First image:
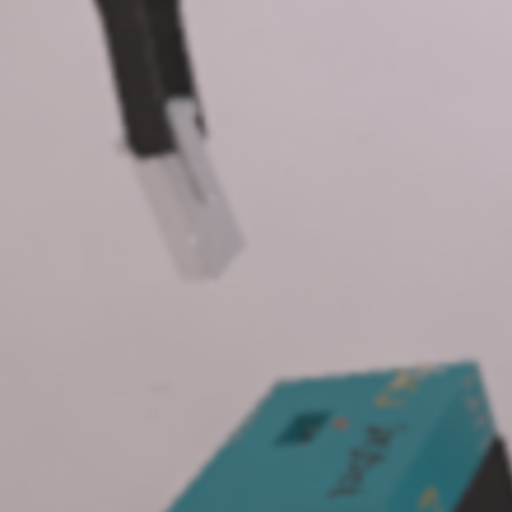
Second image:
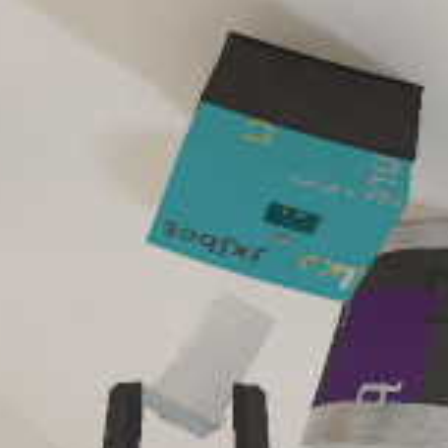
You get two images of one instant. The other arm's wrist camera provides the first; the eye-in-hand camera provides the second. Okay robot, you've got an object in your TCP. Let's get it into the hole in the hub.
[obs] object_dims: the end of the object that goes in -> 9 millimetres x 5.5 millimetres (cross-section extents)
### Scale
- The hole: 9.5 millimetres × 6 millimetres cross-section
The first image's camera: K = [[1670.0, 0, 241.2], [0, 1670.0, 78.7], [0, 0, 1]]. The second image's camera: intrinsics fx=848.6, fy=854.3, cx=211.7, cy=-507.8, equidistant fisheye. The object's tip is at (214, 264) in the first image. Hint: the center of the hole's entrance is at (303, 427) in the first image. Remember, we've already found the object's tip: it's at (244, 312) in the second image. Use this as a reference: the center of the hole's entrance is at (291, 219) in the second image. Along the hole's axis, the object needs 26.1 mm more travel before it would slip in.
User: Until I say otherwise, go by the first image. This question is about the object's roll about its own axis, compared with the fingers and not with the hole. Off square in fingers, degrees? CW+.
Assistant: +26.6°

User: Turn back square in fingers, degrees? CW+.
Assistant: -26.6°

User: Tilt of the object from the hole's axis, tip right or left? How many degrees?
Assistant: 4.7 degrees right

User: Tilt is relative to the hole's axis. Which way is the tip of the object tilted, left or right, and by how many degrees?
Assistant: Right, 4.7 degrees
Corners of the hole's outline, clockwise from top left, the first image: (297, 413), (335, 410), (310, 443), (271, 446)
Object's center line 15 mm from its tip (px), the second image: (200, 380)
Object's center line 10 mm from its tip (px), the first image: (187, 200)
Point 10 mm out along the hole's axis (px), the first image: (282, 361)

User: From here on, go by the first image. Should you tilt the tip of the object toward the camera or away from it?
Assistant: toward
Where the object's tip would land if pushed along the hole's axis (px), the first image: (270, 440)
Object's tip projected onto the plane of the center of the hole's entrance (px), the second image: (280, 201)

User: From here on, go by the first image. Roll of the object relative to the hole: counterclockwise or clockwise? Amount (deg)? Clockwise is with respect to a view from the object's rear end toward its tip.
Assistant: 11.6 degrees clockwise

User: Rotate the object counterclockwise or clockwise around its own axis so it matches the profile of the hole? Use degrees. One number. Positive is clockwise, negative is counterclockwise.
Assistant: -11.6
